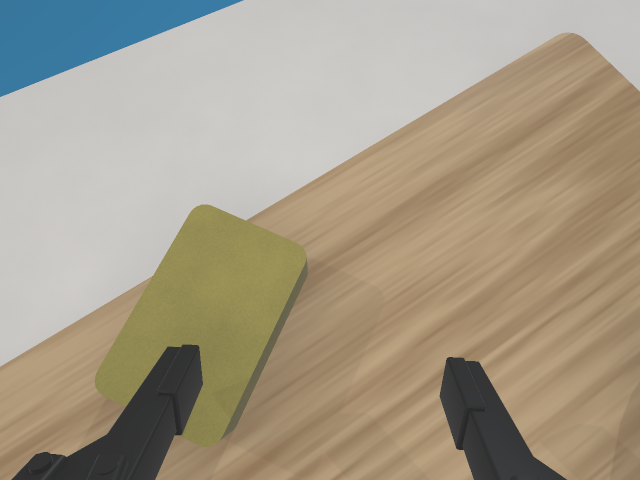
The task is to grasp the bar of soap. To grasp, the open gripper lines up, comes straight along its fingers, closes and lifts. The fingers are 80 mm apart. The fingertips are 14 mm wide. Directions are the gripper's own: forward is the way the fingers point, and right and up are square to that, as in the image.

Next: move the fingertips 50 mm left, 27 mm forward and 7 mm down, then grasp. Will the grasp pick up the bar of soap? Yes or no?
Yes

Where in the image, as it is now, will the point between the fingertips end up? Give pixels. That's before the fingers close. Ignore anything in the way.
(199, 333)

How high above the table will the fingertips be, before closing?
11 mm

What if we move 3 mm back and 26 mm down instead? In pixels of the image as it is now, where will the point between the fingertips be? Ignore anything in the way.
(318, 436)
